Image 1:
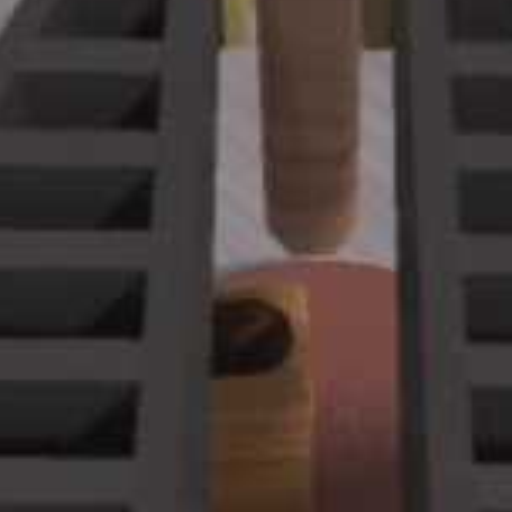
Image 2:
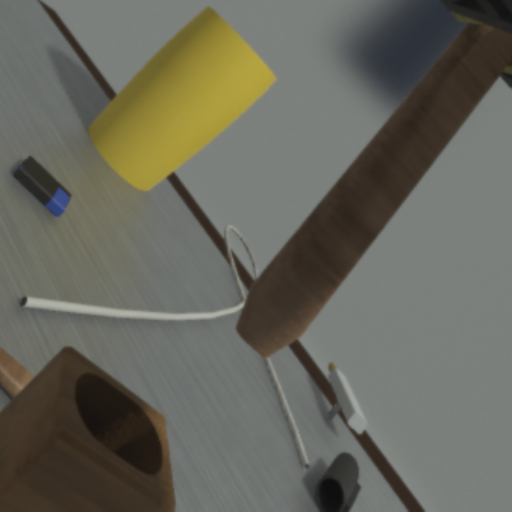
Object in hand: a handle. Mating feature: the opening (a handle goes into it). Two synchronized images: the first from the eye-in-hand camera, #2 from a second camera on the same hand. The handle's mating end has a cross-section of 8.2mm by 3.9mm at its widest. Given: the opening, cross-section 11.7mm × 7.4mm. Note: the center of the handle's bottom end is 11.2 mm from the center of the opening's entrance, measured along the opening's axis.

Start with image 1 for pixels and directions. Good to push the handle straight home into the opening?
Not yet. Tilt the handle's tail end 5.0 degrees towards the camera, pivoting on its leading end. Turn it 4.5 degrees counterclockwise, as seen from its tail end. Shift the handle 7.6 mm left and 3.7 mm towards the camera. Then guide it straight in.
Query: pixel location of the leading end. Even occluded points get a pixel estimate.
(311, 244)
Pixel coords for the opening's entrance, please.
(230, 337)
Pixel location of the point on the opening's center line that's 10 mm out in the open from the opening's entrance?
(227, 291)
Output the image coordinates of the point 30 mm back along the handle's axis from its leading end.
(309, 41)
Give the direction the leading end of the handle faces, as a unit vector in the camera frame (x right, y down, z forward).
[0.03, 0.68, 0.74]
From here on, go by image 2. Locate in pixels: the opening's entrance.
(120, 422)
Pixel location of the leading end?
(250, 342)
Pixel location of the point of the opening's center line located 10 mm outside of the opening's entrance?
(200, 334)
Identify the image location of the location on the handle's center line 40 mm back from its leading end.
(463, 74)
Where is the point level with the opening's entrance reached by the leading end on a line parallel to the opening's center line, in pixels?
(171, 431)
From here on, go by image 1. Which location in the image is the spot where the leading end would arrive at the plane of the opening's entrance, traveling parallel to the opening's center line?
(311, 298)
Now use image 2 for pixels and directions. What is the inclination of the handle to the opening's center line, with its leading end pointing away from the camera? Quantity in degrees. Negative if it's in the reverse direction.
-3.8
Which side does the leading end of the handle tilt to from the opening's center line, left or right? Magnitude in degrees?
Right, 3.3 degrees
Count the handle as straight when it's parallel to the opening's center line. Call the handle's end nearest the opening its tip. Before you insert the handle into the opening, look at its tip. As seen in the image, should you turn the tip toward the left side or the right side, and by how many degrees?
The left side, 3.3 degrees
